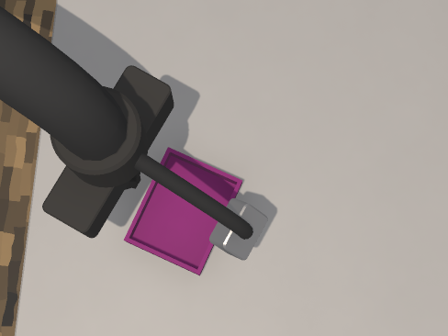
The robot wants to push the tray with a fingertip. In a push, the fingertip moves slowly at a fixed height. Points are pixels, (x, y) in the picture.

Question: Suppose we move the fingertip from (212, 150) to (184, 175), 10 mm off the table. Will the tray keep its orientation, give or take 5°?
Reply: No
